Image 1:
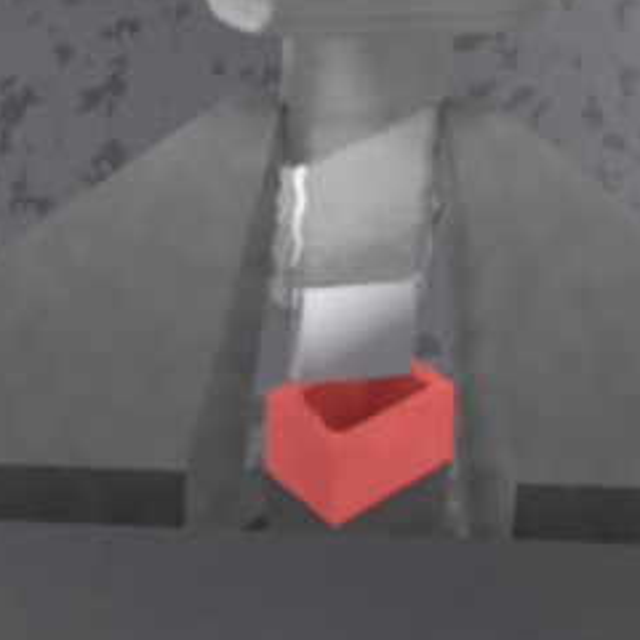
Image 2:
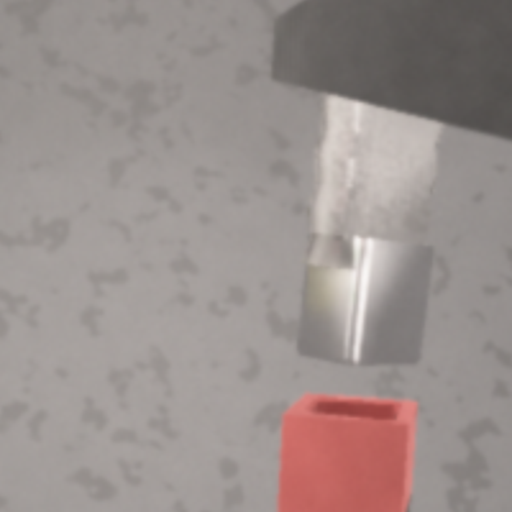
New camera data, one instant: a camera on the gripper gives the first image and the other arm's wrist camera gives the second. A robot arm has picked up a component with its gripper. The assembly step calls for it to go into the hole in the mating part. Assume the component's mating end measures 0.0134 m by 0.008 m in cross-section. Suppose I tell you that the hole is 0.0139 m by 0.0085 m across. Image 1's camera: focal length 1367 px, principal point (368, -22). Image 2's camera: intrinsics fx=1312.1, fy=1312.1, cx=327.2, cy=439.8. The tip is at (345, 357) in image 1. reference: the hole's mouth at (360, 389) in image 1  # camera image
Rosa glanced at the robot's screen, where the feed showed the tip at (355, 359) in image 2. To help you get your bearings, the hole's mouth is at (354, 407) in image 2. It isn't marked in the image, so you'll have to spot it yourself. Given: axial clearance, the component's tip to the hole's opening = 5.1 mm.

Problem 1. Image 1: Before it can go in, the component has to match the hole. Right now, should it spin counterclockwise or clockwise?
counterclockwise

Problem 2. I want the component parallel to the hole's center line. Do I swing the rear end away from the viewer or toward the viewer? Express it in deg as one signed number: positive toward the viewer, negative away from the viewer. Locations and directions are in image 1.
-2

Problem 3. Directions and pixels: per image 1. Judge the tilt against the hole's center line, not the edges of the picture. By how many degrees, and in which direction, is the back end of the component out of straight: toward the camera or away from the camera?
2°, toward the camera

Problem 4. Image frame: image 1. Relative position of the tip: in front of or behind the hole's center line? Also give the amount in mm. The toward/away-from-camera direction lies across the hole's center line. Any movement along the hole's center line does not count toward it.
In front, 1.6 mm

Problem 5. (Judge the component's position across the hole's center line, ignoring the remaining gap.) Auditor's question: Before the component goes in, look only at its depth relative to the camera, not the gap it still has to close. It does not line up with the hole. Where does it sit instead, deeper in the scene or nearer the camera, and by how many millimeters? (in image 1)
Nearer the camera, 1.6 mm
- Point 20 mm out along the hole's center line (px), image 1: (365, 229)
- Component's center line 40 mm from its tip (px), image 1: (372, 17)
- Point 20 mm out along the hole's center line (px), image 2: (367, 207)
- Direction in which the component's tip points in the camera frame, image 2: [-0.11, 0.98, 0.15]
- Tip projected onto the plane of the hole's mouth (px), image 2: (351, 410)
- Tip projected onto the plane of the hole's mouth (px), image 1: (343, 397)
